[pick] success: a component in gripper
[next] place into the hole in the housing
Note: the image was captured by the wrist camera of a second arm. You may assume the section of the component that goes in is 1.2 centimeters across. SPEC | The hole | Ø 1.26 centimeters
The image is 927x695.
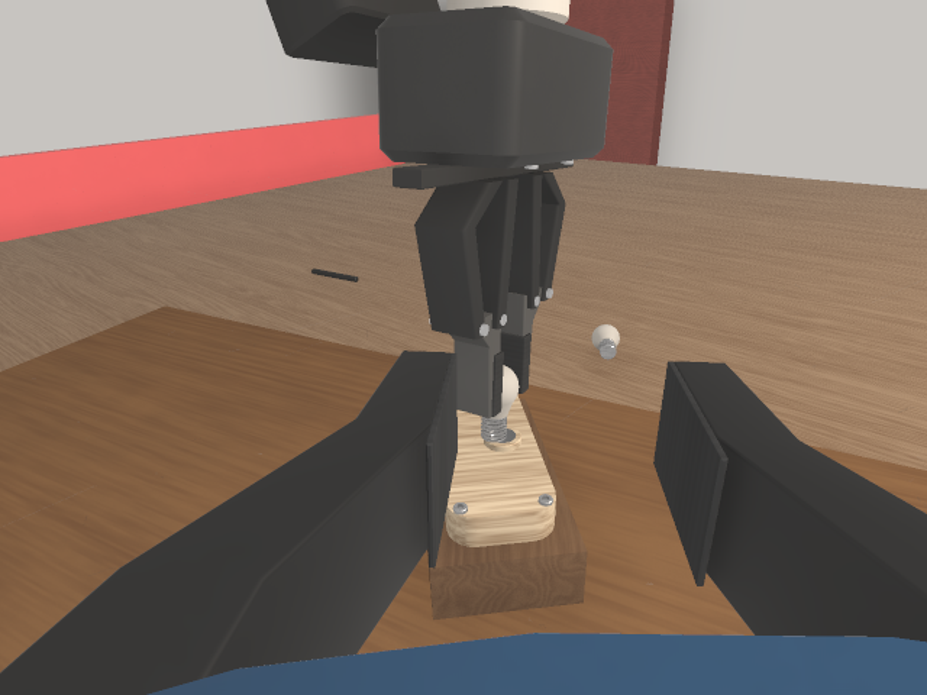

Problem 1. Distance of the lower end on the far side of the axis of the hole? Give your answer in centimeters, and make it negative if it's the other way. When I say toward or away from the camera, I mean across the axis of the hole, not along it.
-0.35
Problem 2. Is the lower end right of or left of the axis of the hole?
left
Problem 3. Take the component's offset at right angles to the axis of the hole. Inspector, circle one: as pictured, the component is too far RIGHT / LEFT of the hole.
Left
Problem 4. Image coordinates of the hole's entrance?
[502, 435]
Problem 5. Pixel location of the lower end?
[493, 436]
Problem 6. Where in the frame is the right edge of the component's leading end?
[506, 437]
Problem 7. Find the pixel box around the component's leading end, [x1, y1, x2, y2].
[481, 430, 506, 442]
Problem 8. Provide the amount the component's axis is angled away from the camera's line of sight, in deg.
61°
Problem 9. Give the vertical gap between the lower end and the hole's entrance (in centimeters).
0.15 cm
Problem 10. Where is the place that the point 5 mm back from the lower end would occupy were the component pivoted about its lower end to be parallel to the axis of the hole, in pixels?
[493, 427]
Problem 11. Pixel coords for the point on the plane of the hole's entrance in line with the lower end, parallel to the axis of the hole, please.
[493, 439]
